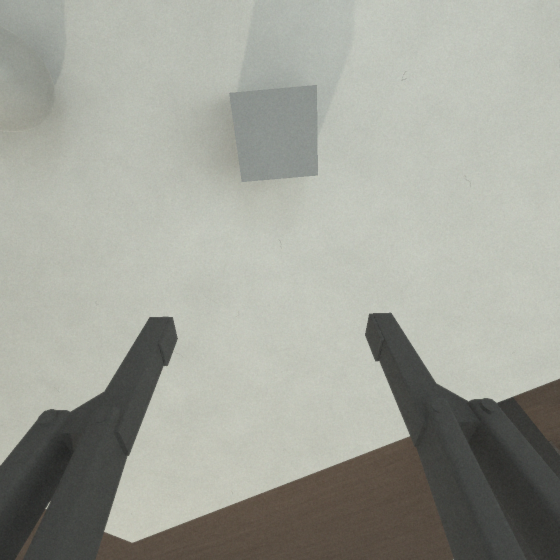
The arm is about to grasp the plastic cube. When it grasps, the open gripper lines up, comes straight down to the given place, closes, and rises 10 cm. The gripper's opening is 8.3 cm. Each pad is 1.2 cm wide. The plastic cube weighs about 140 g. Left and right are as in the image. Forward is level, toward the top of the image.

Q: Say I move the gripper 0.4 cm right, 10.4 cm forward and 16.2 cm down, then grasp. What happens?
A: The fingers miss it, and close on air.
